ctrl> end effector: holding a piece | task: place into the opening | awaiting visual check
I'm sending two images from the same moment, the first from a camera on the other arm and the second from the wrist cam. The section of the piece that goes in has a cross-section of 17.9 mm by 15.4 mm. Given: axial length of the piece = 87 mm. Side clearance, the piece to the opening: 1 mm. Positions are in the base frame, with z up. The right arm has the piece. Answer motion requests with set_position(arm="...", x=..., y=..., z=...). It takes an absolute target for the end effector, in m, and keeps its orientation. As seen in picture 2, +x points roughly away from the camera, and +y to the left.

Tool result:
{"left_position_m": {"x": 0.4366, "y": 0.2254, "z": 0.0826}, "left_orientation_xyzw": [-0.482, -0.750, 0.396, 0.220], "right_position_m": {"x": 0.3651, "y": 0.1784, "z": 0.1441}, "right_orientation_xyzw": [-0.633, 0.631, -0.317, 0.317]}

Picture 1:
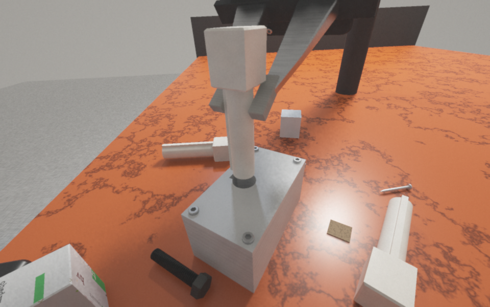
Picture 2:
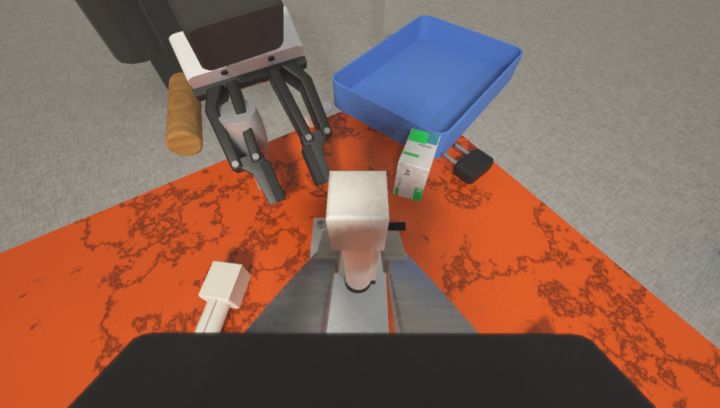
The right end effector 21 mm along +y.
set_position(arm="right", x=0.3651, y=0.1994, z=0.1441)

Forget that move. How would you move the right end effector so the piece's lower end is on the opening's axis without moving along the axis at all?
set_position(arm="right", x=0.3659, y=0.1788, z=0.1441)
